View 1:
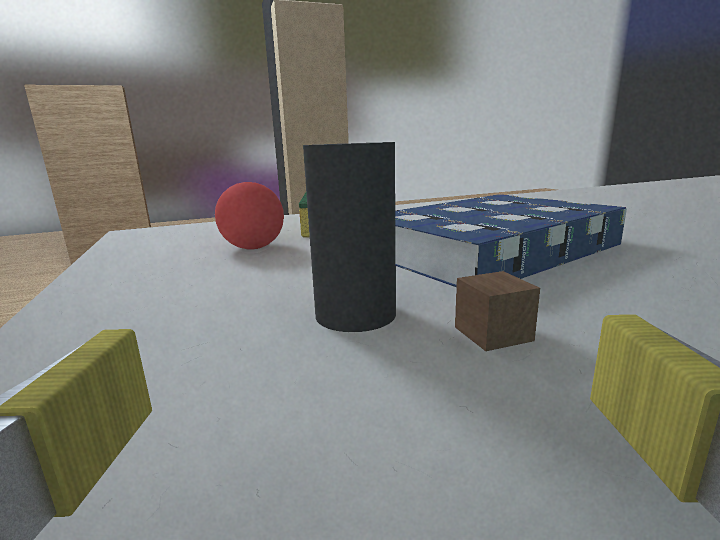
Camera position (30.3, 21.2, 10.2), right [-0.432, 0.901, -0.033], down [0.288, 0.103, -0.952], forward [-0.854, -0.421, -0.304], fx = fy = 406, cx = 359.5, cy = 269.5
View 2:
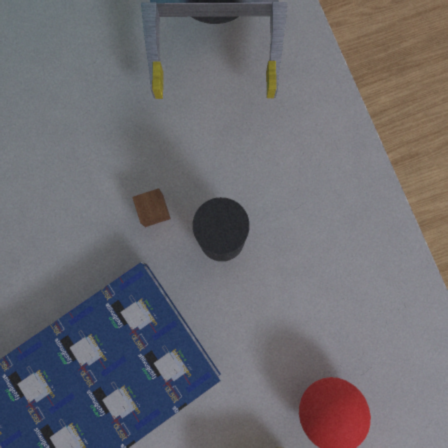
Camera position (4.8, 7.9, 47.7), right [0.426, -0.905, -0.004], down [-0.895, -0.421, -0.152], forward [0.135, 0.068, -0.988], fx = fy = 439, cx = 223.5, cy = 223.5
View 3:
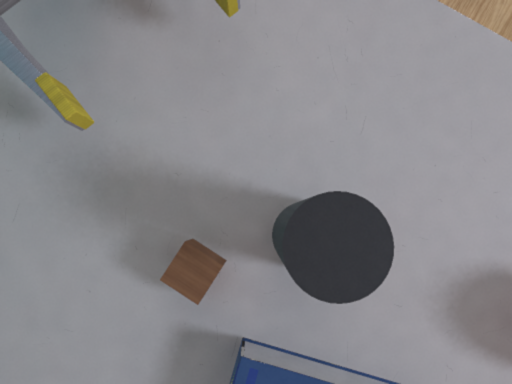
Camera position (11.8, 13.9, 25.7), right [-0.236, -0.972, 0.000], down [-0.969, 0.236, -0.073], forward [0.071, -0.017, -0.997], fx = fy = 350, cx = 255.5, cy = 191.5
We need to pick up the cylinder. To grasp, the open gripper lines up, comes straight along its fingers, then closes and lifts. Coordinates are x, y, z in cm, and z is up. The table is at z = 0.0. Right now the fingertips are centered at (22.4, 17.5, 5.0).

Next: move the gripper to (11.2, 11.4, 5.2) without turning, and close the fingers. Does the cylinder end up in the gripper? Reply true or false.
false
